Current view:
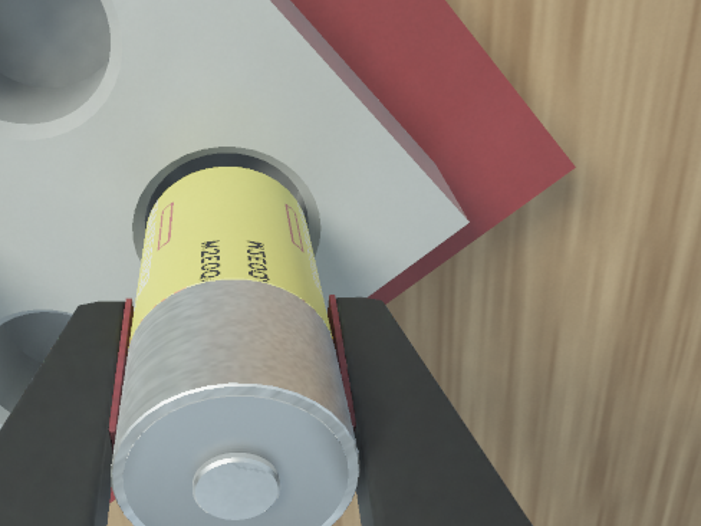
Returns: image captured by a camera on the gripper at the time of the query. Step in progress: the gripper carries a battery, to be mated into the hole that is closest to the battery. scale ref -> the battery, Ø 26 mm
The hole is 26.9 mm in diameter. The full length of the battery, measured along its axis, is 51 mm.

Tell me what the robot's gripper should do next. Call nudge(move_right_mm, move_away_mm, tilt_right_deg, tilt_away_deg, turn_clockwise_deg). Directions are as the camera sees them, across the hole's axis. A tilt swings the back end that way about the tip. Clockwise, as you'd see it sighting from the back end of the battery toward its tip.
nudge(0.0, -0.2, -1, 0, 0)

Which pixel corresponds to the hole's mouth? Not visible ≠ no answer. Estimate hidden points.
(226, 233)

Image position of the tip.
(226, 239)

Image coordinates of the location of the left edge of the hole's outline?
(144, 234)

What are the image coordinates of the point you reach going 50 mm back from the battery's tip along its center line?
(236, 481)

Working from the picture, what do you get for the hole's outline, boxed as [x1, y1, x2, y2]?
[144, 158, 309, 301]

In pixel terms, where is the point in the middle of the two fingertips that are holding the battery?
(231, 312)

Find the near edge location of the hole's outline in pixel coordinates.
(225, 157)

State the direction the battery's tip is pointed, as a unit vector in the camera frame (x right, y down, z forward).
[-0.04, -0.50, 0.87]

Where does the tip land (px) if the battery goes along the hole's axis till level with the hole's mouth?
(226, 234)

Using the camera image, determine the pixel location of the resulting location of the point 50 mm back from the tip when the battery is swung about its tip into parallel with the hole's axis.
(230, 481)
